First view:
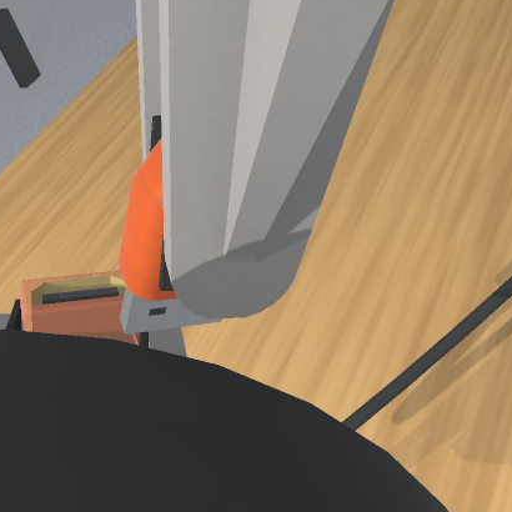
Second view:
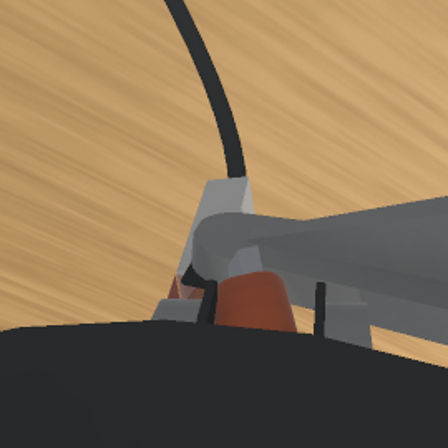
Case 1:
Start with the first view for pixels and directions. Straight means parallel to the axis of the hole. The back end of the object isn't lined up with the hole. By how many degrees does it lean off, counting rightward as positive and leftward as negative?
+5°
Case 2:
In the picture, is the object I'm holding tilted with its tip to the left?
Yes
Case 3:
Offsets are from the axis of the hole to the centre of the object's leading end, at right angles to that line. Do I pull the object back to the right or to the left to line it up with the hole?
left
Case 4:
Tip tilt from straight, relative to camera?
9° away from the camera.
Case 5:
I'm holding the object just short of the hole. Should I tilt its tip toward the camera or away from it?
Toward the camera.
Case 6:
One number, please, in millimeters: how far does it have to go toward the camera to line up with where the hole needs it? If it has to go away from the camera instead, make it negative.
-5.8 mm
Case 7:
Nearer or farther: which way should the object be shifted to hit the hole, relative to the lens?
Farther
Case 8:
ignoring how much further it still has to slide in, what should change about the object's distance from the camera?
make it farther
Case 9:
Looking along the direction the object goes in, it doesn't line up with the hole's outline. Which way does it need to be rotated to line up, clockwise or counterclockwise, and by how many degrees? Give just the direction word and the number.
clockwise 3
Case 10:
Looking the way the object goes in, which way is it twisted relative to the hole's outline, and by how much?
Counterclockwise, 3°
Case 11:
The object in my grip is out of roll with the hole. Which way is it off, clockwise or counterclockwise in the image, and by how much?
Counterclockwise, by 3°.
